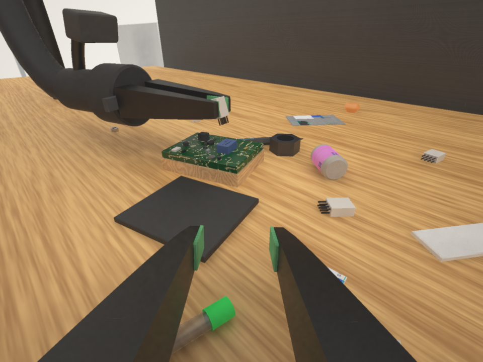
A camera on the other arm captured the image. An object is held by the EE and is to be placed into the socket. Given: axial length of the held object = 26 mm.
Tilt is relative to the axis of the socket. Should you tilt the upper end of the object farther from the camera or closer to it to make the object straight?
closer

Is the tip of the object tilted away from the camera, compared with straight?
No

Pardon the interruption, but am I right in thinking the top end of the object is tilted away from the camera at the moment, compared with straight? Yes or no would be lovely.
Yes

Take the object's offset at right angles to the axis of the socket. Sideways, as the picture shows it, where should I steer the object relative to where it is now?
Further right

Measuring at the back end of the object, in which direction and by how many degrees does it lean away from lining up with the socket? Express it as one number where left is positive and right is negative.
+14.0°

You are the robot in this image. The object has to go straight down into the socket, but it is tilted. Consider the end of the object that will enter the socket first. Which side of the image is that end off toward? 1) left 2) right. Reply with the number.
2
